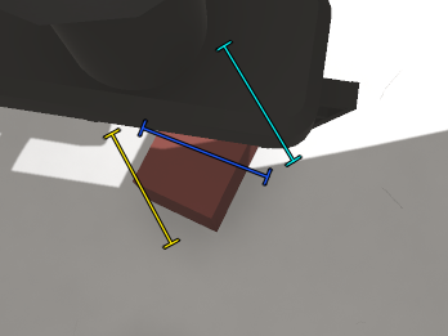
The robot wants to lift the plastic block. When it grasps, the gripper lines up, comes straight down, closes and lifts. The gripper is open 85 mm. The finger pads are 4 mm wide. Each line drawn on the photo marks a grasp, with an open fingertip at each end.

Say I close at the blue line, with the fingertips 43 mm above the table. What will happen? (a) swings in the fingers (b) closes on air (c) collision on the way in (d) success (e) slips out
d
